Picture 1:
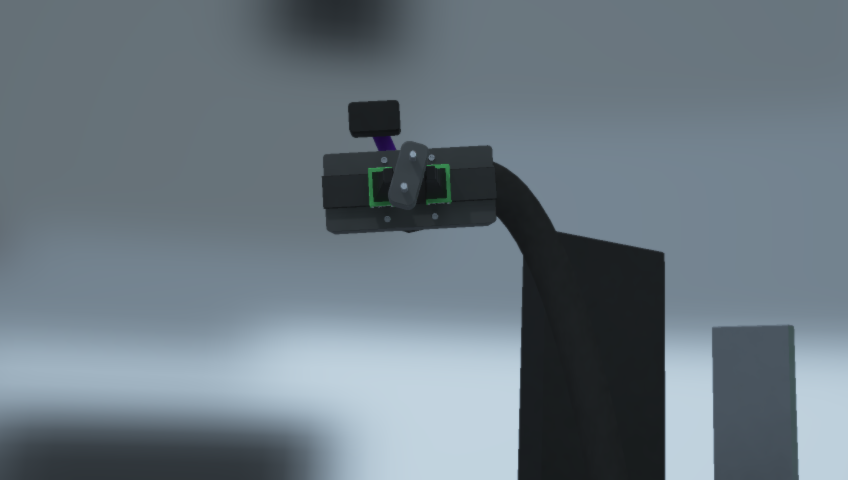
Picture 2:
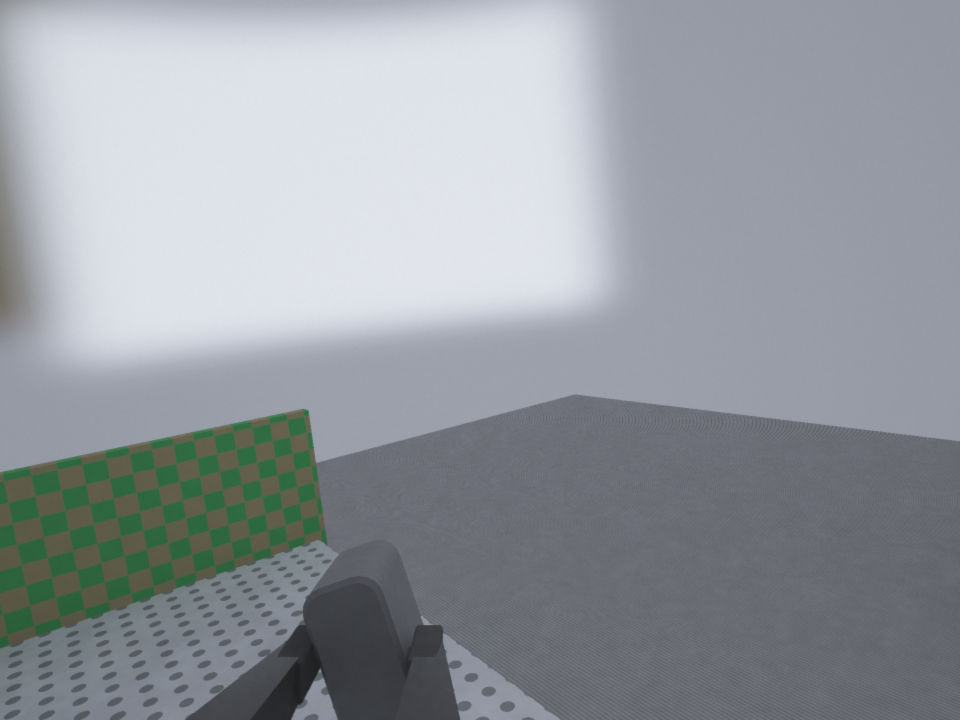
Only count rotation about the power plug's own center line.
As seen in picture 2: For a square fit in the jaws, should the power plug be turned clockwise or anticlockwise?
Clockwise
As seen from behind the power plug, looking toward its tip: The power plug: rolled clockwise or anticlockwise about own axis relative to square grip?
Anticlockwise
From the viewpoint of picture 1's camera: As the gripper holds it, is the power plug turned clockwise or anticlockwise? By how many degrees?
Clockwise, 19°
